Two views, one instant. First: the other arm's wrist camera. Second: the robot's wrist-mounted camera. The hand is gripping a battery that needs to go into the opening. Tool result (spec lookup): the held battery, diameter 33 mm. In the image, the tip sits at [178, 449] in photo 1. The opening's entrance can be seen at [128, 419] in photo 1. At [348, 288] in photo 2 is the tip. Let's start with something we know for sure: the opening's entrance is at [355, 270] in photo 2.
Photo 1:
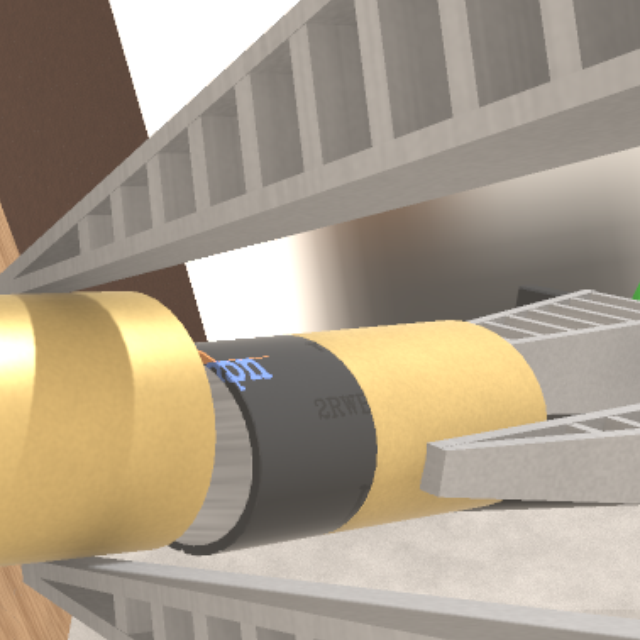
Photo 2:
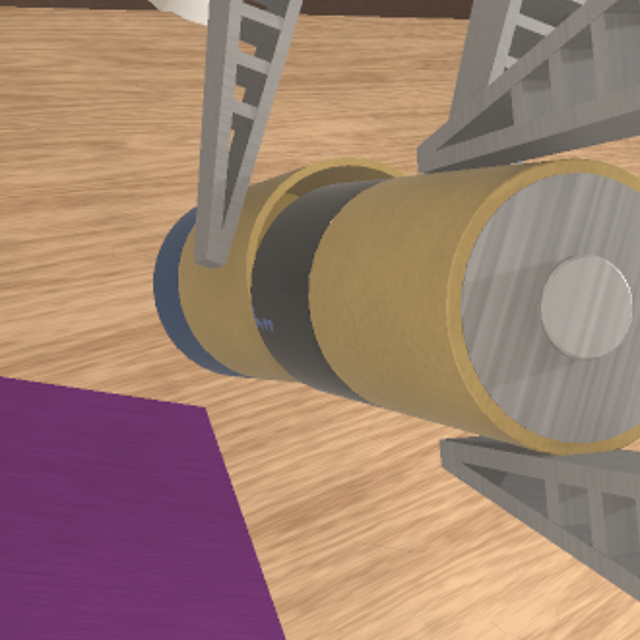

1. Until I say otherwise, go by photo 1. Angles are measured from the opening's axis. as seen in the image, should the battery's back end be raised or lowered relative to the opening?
it should be lowered.

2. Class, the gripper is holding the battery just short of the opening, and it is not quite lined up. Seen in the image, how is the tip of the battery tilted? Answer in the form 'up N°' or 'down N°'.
down 2.3°

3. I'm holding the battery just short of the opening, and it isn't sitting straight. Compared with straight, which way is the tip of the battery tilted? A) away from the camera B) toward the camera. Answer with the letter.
B

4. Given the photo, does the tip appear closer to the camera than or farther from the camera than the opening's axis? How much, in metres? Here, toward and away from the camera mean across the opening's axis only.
farther, 0.0052 m

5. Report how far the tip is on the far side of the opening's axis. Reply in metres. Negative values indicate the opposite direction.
0.0052
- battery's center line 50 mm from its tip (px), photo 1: [409, 419]
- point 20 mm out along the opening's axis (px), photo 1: [239, 412]
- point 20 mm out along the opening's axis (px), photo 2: [408, 264]
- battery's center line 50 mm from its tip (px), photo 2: [526, 302]
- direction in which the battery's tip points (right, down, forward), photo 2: [-0.28, 0.05, 0.96]
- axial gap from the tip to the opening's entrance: 0.0122 m
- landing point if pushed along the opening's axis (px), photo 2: [319, 291]
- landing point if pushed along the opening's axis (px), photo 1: [111, 455]

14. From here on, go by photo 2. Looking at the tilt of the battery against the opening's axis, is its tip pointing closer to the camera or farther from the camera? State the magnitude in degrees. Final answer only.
closer, 0.7 degrees
